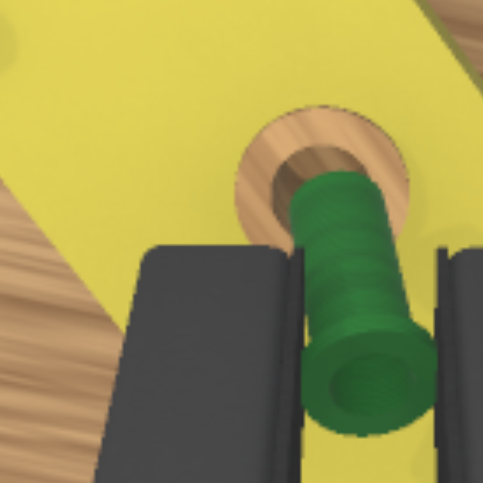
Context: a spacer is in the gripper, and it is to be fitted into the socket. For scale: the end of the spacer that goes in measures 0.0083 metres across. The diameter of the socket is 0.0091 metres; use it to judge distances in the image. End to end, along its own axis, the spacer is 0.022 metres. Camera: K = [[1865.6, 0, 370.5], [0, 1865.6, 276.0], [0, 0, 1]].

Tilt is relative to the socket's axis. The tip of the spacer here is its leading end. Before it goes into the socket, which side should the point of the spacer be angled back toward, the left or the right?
It should be angled back toward the right.
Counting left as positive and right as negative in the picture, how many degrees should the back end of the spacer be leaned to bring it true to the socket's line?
7°
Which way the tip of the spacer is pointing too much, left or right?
It points too much to the left.
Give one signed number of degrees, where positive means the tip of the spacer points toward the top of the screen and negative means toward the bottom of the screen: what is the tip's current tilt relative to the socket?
26
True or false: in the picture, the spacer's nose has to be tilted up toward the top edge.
False
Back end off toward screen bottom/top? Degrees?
Toward screen bottom, 26°
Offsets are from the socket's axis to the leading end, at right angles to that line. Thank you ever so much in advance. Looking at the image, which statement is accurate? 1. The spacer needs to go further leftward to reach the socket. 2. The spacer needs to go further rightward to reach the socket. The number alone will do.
1
